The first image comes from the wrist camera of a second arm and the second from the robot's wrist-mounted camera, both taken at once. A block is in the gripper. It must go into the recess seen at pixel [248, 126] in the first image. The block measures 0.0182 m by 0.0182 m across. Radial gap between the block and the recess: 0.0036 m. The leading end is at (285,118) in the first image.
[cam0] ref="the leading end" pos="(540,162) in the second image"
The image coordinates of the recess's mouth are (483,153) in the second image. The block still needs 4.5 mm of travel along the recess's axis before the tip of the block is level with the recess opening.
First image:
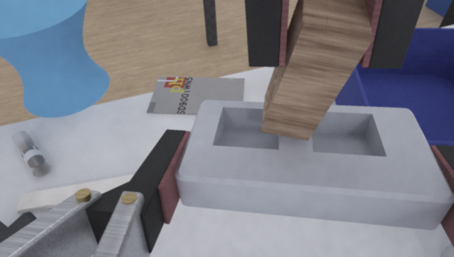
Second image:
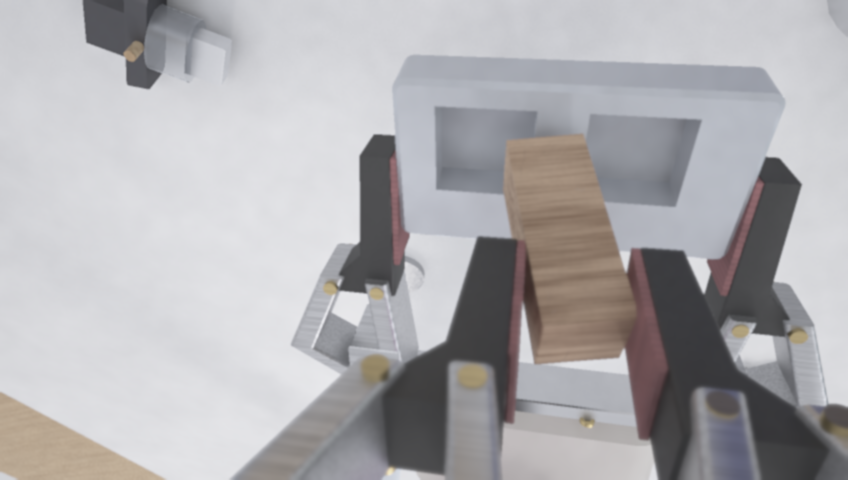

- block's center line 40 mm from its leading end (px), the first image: (322,38)
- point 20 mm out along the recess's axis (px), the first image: (247,84)
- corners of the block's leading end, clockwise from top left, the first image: (264,96), (307,104), (308,141), (261,132)
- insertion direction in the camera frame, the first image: [0.06, 0.77, 0.63]
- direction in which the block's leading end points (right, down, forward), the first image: [-0.11, 0.56, 0.82]
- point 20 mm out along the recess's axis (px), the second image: (475,197)
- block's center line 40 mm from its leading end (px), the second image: (573,301)
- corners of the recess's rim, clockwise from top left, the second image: (434,106), (537,111), (528,196), (436,189)
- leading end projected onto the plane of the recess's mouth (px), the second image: (541,153)
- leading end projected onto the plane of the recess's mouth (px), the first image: (284,126)

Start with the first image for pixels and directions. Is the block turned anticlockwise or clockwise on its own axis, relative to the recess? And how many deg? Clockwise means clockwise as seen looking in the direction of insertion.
anticlockwise, 1 deg

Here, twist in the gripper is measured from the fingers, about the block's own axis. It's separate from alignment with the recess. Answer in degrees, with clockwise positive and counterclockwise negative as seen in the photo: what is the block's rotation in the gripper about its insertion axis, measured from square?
+2°

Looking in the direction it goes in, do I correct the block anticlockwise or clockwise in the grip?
anticlockwise

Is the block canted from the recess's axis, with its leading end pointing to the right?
no

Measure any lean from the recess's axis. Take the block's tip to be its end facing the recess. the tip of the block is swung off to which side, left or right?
left

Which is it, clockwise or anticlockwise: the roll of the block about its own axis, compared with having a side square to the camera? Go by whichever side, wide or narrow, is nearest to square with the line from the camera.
anticlockwise

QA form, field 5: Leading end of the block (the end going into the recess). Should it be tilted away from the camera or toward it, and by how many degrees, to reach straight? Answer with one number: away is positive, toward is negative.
-15°

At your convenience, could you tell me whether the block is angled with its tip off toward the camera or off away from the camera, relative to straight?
Away

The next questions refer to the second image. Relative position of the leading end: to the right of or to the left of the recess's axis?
right

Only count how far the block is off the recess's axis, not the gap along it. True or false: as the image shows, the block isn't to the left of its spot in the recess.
True

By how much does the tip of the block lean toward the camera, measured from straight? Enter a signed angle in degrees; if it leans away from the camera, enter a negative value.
15°

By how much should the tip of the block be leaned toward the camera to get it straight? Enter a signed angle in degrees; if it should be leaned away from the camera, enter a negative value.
-15°
